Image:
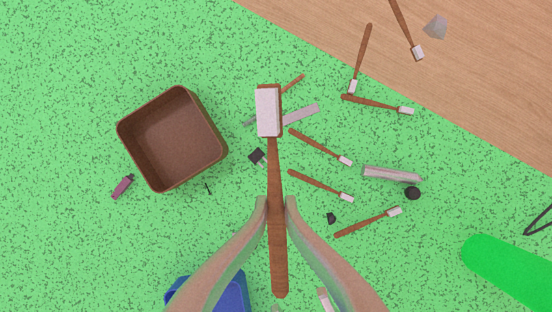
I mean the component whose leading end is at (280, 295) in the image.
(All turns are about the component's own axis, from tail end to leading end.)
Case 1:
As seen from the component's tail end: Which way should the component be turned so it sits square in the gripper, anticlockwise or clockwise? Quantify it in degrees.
9° anticlockwise
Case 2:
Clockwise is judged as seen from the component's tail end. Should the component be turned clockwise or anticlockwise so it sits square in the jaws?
Anticlockwise
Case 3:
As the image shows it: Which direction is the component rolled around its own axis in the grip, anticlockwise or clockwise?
Clockwise
